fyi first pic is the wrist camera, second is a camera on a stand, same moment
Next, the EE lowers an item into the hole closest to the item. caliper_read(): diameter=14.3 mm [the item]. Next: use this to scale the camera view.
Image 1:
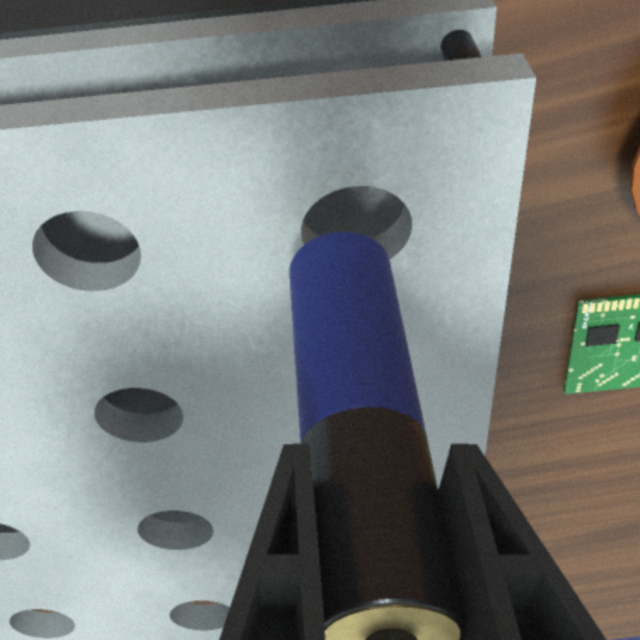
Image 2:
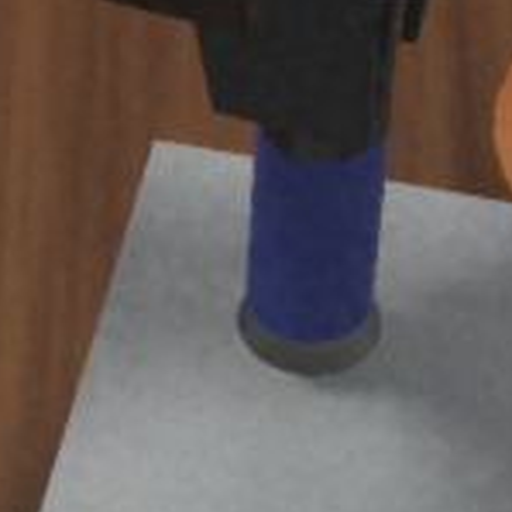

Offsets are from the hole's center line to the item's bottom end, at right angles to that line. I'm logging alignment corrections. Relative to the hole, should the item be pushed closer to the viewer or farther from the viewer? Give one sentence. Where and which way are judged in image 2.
It should be pushed farther from the viewer.
